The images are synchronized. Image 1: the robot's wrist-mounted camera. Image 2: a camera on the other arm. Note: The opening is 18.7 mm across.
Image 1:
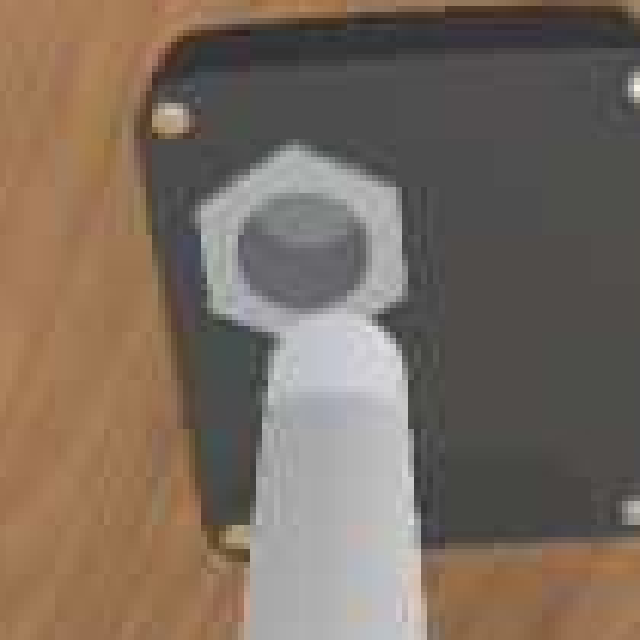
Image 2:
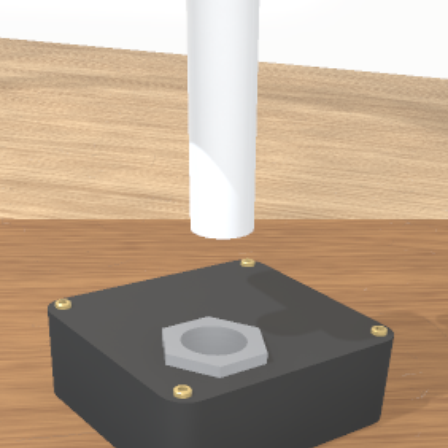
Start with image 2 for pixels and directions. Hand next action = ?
Swing the held tube's tail end 2° right, pivoting on its tip. Move the held tube 1 mm left and 7 mm towards the camera. Then slide it straight in.
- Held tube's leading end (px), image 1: [337, 374]
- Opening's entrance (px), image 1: [303, 252]
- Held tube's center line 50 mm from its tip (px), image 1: [333, 596]
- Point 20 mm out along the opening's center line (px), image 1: [298, 311]
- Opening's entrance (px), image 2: [214, 340]
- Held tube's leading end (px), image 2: [222, 227]
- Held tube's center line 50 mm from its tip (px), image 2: [222, 15]
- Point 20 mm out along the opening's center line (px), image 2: [216, 271]
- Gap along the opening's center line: 30 mm
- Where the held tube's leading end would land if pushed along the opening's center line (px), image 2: [217, 330]
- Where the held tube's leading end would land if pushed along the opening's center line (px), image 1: [339, 279]
